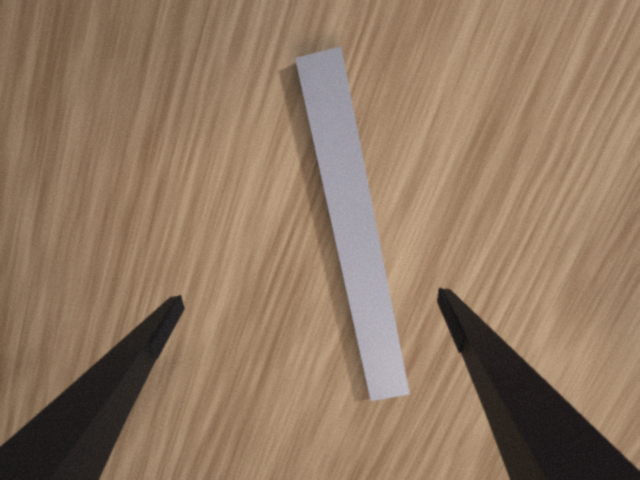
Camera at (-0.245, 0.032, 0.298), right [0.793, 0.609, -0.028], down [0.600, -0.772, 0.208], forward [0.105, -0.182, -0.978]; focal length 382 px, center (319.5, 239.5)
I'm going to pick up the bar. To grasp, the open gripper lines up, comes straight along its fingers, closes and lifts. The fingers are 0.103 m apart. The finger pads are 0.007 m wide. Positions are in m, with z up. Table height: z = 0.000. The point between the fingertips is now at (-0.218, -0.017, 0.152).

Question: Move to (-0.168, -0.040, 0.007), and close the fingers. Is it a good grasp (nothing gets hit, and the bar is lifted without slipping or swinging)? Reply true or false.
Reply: true

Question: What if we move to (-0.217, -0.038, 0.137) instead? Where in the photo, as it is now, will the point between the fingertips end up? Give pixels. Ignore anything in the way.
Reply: (284, 321)

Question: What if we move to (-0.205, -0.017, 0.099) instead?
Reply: (333, 277)

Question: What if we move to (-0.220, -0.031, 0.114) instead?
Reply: (292, 288)

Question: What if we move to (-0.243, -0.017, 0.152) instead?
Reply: (259, 261)
